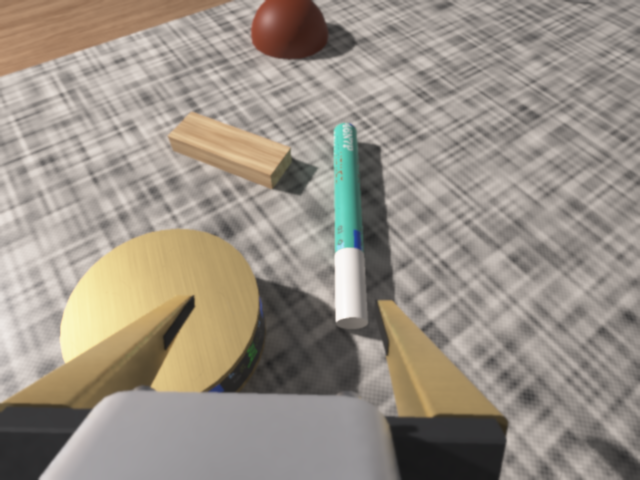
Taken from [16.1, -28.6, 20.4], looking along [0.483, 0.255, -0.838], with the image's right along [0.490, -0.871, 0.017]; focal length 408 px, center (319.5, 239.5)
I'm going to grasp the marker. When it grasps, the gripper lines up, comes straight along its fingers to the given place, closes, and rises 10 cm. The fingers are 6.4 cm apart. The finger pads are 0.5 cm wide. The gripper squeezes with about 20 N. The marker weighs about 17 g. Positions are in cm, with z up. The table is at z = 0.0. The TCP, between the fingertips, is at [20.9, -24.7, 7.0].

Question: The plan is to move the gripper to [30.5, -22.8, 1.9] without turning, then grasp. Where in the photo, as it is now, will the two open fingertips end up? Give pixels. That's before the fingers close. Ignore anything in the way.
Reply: [294, 191] and [403, 194]

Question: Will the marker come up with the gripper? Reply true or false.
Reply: false

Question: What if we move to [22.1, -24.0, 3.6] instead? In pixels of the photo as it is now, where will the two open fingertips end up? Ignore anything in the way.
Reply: [218, 302] and [362, 306]

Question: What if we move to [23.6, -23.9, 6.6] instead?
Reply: [224, 242] and [383, 246]
